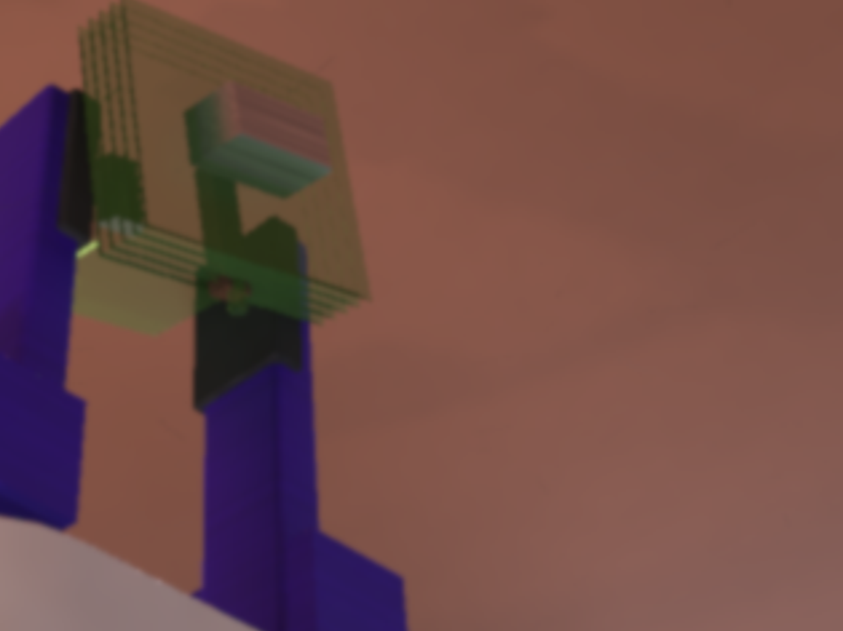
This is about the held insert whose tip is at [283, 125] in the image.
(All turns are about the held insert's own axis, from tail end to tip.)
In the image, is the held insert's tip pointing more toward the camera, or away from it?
toward
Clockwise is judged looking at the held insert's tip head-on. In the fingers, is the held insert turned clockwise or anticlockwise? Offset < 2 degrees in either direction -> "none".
anticlockwise
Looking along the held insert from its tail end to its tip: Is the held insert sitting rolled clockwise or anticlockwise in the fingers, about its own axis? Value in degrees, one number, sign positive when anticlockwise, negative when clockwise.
-15
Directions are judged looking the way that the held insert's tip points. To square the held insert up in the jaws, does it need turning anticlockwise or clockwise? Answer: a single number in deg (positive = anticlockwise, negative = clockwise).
15
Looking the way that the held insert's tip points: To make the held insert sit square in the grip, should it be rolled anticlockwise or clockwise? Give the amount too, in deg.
anticlockwise, 15 degrees
